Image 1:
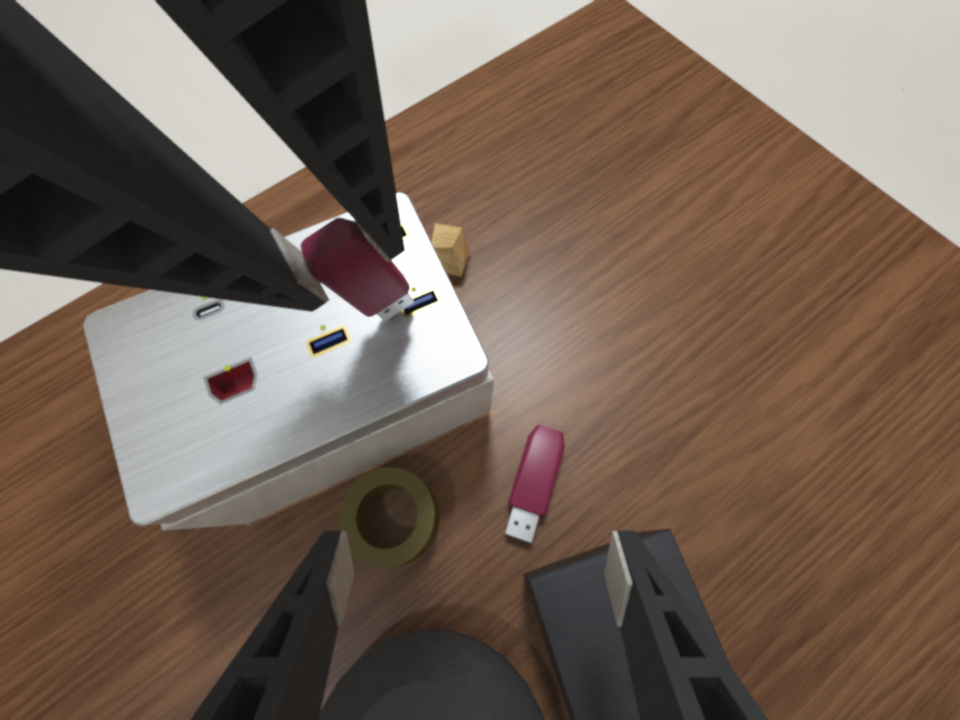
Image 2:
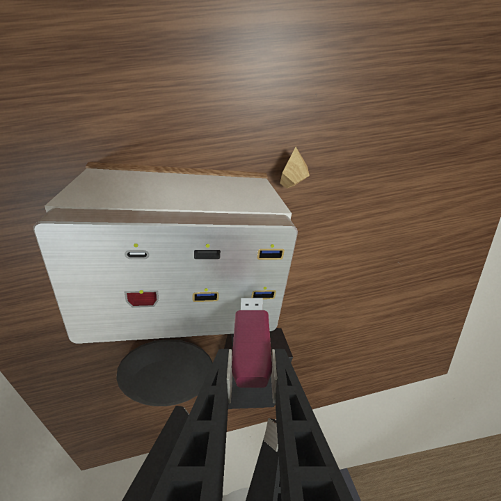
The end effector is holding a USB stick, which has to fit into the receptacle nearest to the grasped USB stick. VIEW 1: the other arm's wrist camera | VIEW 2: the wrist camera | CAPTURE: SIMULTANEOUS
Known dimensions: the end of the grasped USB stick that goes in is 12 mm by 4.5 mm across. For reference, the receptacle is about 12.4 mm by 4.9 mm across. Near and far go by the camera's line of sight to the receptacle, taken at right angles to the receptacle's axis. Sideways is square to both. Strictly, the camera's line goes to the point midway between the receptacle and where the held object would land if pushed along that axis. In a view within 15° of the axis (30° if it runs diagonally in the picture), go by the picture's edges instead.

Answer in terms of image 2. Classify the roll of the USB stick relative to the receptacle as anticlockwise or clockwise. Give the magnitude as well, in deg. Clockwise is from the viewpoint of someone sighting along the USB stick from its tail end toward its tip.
Anticlockwise, 6°
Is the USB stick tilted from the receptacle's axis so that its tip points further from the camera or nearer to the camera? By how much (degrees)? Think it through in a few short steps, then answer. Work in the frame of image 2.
Tip at (251, 300)
30 mm back along its center line: (251, 343)
If it were straight, that would be at (263, 343)
The difference has a component of 3.0 px nearer to the camera
At about 1.39 px/mm, that's 3.0 / 1.39 = 2.2 mm
Its tail end leans asin(2.2 / 30) = 4° that way, so its tip points further from the camera
Answer: Further, 4°
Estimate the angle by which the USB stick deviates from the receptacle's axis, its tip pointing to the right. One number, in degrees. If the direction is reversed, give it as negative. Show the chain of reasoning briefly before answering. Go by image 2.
Tip at (251, 300)
30 mm back along its center line: (251, 343)
If it were straight, that would be at (263, 343)
The difference has a component of 10.8 px to the left
At about 2.13 px/mm, that's 10.8 / 2.13 = 5.1 mm
Its tail end leans asin(5.1 / 30) = 10° that way, so its tip points to the right
Answer: 10
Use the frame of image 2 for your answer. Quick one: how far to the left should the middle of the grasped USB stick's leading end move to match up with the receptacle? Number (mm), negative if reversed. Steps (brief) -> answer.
Tip at (251, 300), receptacle at (263, 294)
Gap along the axis ≈ 4.5 mm
Pushed straight in, it lands at (250, 295)
Its miss has a component of 12.9 px to the left
Scale that way ≈ 1.73 px/mm
Offset = 12.9 / 1.73 = 7.5 mm
Answer: -7.5
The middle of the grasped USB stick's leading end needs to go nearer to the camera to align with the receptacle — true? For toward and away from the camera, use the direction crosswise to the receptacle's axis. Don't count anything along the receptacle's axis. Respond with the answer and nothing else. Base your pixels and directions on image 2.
No
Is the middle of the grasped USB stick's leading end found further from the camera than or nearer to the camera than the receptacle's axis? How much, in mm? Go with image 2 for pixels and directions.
Nearer, 2.5 mm
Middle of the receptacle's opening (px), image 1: (419, 302)
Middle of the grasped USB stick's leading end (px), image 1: (396, 306)
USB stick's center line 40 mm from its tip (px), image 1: (344, 256)
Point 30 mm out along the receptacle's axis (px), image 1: (407, 260)
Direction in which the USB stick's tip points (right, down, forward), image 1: [0.17, 0.23, 0.96]
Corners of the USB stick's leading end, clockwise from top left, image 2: (241, 297), (262, 297), (262, 303), (241, 303)
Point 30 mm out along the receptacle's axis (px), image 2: (276, 335)
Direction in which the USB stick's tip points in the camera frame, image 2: [0.00, -0.50, 0.86]
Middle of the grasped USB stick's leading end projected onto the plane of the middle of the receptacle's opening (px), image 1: (398, 311)
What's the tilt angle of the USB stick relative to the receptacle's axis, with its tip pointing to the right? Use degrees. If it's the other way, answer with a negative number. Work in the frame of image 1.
11
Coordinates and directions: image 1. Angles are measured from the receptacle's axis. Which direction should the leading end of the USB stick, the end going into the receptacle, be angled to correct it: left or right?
left
